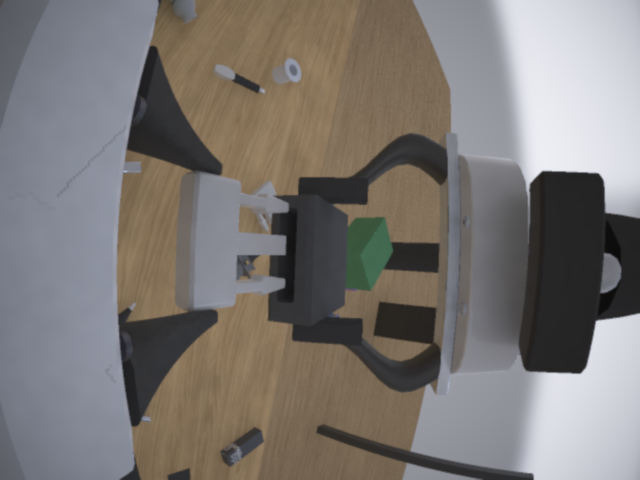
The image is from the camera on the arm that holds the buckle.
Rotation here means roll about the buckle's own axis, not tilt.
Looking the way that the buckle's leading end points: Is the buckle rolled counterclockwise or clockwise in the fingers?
clockwise
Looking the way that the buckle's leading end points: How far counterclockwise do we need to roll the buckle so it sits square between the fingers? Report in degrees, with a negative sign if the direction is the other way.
3
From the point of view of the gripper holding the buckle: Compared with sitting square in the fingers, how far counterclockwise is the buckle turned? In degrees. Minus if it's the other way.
-3
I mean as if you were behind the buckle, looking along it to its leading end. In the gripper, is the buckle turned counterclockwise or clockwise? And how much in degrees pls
clockwise, 3 degrees
